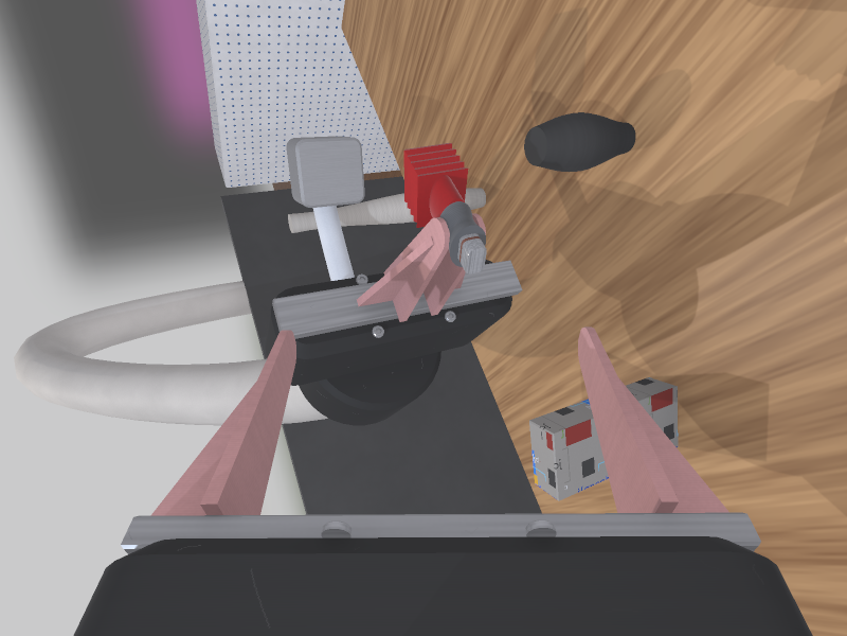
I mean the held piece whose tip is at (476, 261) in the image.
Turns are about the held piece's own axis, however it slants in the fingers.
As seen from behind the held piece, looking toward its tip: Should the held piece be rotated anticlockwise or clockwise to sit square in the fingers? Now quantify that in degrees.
Anticlockwise, 10°

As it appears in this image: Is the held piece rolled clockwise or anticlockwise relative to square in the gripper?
Anticlockwise

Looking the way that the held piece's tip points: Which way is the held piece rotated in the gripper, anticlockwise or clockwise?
Clockwise

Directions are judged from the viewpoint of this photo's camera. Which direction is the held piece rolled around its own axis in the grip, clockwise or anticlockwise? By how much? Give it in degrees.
Anticlockwise, 10°
